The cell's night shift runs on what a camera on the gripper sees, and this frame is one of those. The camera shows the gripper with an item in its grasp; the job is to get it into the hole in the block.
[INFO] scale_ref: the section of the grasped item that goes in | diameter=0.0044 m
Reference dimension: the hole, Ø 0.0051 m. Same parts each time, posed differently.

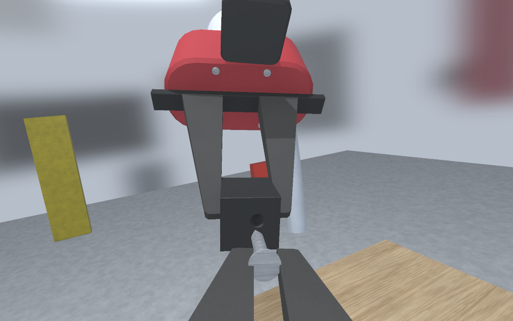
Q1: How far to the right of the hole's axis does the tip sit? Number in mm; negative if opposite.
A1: -1.8
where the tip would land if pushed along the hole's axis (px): (253,221)

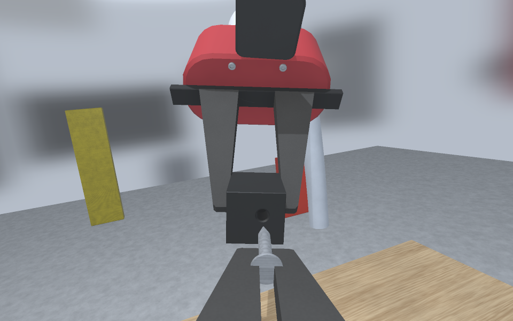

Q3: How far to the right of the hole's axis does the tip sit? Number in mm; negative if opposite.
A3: 0.0
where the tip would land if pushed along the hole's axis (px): (262,215)

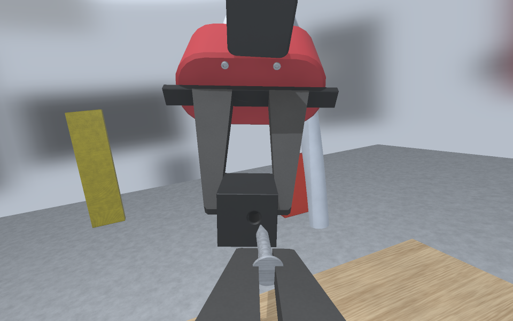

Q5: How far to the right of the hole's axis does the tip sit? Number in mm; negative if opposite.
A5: 2.5
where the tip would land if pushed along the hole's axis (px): (260,216)

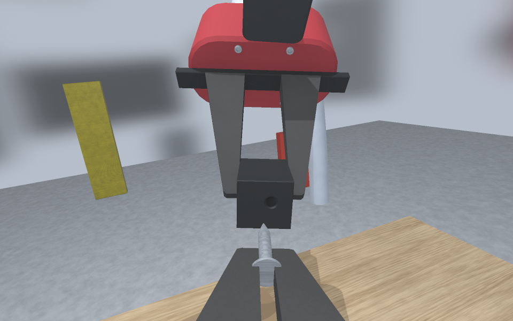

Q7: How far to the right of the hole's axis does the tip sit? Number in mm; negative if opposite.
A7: -4.0
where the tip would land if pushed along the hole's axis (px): (262,202)

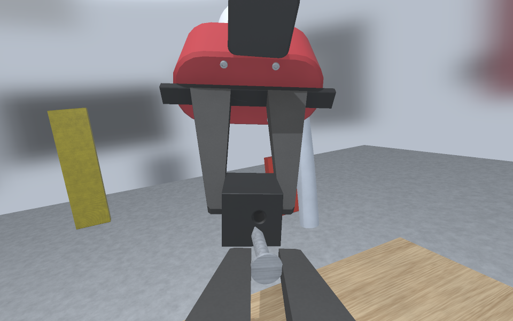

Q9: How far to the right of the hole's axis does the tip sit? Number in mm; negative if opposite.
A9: -2.1
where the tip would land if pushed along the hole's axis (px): (254,218)

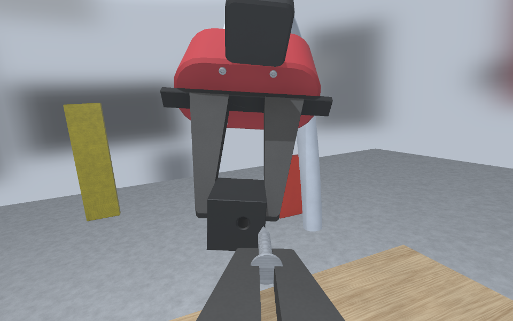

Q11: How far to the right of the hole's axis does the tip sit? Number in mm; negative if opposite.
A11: 8.3
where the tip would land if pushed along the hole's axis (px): (262,214)

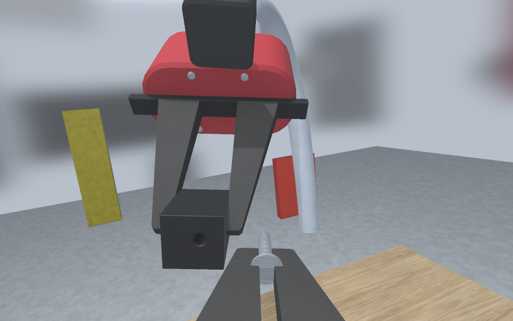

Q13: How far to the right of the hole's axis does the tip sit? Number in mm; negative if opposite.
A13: 23.9
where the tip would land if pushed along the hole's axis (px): (263,224)

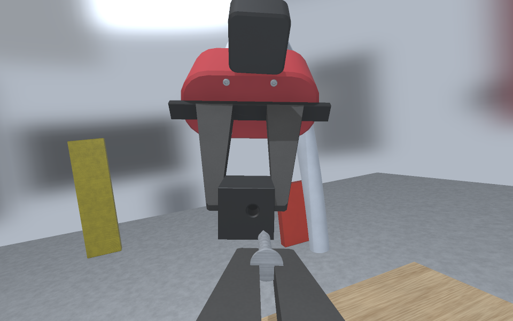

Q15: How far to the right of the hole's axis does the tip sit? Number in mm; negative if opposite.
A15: 3.9
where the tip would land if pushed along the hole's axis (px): (261,217)
